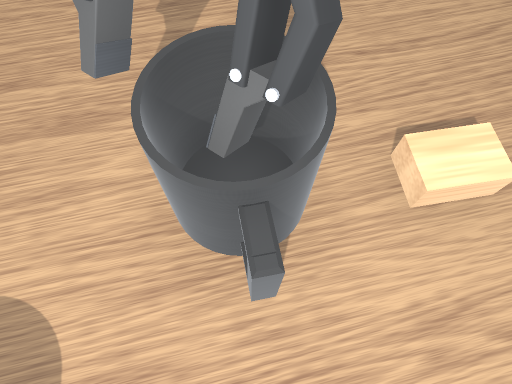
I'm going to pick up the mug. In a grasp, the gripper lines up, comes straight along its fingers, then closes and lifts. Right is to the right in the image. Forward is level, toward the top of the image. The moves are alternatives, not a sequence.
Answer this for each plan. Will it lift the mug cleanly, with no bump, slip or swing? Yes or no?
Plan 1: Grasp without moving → Yes
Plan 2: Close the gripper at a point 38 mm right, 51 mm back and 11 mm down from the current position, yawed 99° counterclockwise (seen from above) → Yes
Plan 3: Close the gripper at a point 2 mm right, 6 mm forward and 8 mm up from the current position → Yes
